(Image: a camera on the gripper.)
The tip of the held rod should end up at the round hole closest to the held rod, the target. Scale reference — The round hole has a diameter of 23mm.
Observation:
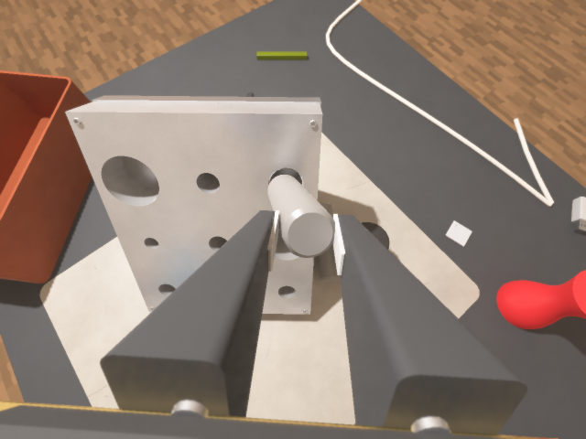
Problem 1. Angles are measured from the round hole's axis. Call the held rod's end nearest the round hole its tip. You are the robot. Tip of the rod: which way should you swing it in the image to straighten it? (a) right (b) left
a
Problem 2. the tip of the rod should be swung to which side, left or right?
right
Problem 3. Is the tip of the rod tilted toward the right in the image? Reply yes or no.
no
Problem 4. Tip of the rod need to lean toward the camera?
Yes
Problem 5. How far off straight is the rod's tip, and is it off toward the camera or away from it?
17°, away from the camera
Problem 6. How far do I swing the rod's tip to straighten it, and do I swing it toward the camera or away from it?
17°, toward the camera
